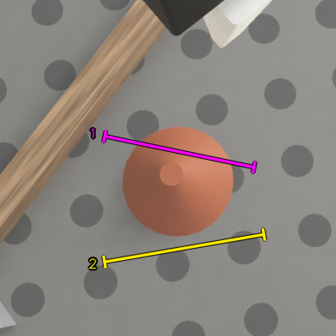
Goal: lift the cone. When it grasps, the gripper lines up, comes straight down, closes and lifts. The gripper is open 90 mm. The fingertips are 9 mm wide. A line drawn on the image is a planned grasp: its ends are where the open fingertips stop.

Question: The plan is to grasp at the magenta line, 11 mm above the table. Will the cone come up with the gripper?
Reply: No
